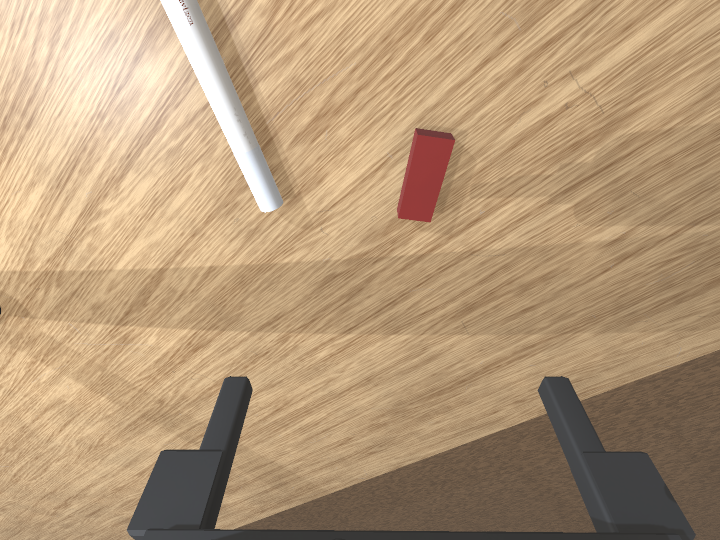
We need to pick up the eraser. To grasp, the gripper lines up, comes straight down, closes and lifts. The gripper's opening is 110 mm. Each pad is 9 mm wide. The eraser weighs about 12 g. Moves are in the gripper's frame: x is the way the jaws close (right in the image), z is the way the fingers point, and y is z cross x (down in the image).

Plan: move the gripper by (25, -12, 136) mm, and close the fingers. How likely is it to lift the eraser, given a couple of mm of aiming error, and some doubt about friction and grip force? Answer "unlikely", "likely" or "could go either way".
likely

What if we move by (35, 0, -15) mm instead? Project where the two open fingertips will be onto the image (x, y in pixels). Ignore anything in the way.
(340, 417) and (656, 418)

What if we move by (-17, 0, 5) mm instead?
(212, 370) and (490, 370)
